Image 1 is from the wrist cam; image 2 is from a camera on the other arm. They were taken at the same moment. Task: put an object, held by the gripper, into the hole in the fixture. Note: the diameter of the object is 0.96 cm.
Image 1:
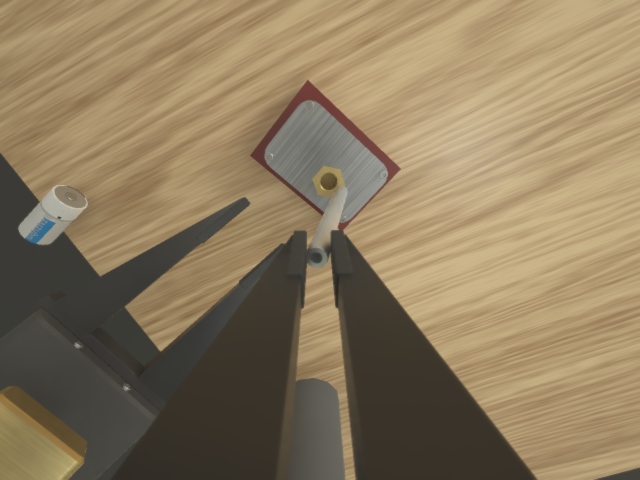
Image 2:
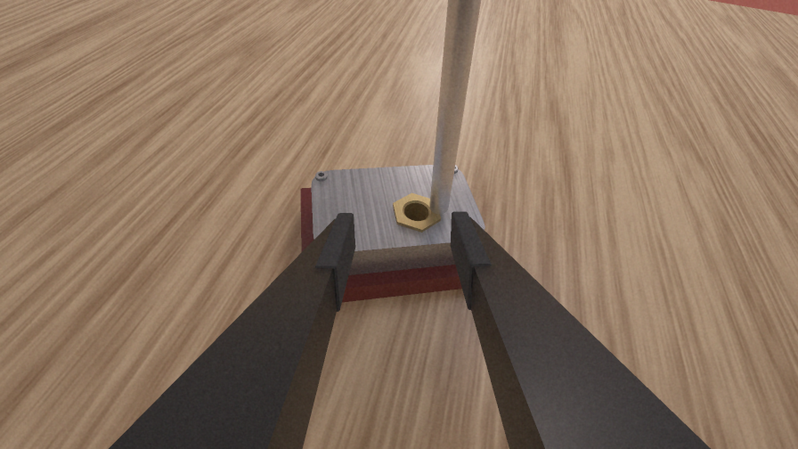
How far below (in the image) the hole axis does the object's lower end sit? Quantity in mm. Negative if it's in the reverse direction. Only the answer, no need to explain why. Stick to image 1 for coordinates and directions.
7.0

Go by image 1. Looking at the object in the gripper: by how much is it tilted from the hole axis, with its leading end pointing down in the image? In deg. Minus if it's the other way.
-1
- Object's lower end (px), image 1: [341, 191]
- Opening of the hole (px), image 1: [328, 182]
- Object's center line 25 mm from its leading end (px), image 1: [338, 199]
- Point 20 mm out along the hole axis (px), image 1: [329, 187]
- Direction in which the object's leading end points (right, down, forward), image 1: [0.15, -0.37, 0.92]
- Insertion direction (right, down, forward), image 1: [0.00, -0.36, 0.93]
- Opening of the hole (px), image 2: [416, 210]
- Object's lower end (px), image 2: [439, 206]
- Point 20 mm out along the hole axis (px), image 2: [421, 180]
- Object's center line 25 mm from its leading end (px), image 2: [443, 173]
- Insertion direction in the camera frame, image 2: [-0.08, 0.66, 0.74]
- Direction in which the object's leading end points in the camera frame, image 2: [0.01, 0.57, 0.82]
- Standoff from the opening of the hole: 0.9 mm
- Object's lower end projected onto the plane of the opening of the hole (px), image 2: [438, 207]
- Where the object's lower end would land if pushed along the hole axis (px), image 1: [341, 191]
